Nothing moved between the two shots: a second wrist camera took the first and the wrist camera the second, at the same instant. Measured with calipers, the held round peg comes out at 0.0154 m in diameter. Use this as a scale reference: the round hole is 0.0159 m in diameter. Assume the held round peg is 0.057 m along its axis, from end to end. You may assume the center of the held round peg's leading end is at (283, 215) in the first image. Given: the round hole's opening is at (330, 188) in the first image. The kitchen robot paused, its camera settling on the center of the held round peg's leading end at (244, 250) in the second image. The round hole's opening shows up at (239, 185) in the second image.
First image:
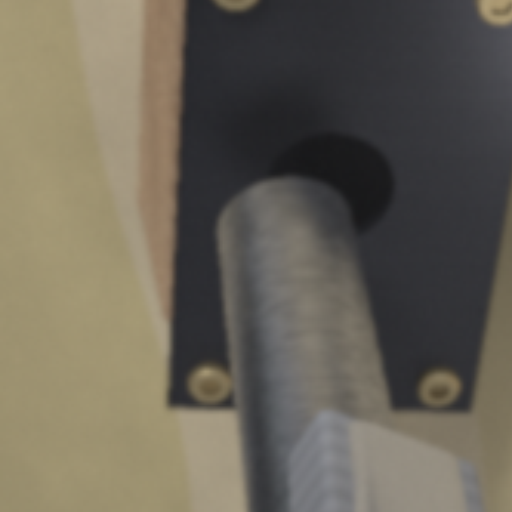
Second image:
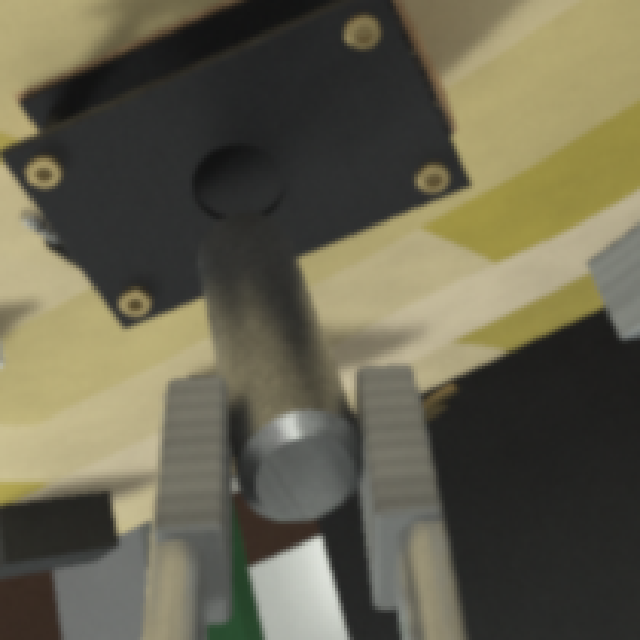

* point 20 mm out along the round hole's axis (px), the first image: (342, 287)
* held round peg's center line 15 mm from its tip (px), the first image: (298, 312)
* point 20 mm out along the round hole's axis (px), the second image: (238, 256)
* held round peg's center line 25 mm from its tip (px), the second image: (266, 331)
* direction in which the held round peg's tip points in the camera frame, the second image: [-0.21, -0.32, 0.92]
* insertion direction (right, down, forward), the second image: [-0.09, -0.46, 0.88]
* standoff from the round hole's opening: 9.4 mm
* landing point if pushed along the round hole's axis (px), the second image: (244, 217)
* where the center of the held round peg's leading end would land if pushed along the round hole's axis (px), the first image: (280, 172)

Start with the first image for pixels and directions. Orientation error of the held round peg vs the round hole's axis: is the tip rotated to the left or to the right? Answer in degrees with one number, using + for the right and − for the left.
-3

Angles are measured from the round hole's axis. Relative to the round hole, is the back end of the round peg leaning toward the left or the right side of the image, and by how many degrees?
Toward the right side, 3 degrees

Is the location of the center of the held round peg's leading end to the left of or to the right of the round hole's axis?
left

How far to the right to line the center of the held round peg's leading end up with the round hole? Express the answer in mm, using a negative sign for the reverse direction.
+5.8

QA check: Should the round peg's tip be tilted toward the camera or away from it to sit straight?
The tip should be tilted 11° away from the camera.

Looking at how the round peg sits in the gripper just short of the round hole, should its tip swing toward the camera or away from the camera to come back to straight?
Its tip should swing 11° away from the camera.

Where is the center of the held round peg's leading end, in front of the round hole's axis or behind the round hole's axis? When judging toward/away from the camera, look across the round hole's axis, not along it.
in front
